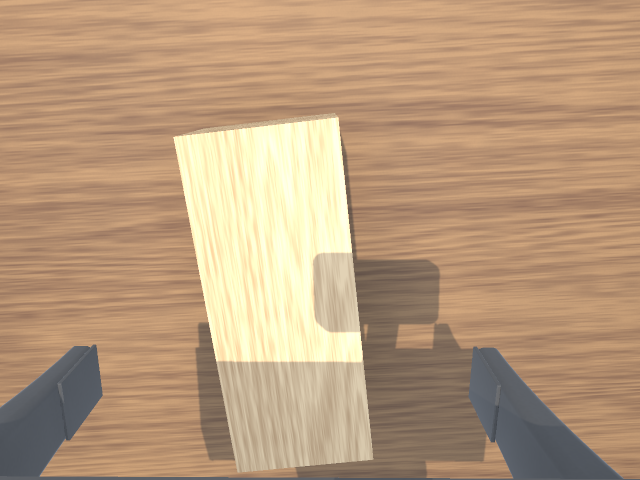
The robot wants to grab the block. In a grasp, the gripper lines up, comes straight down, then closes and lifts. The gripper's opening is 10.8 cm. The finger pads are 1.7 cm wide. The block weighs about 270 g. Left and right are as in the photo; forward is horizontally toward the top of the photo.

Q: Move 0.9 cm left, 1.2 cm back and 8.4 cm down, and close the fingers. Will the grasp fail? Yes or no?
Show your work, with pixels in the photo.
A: Open fingertips: (161, 298) and (397, 299)
Their height above the table: 2.4 cm
Way in: clear.
The fingers overlap it by 2.7 cm from their tips.
Width at the pads: 6.2 cm
Once gripped, the pads press on it about 5° from head-on.
Weight: about 270 g
Center of mass: (286, 290), 0.5 cm horizontally from the middle of where it's gripped
The pads can hold that.
Answer: No
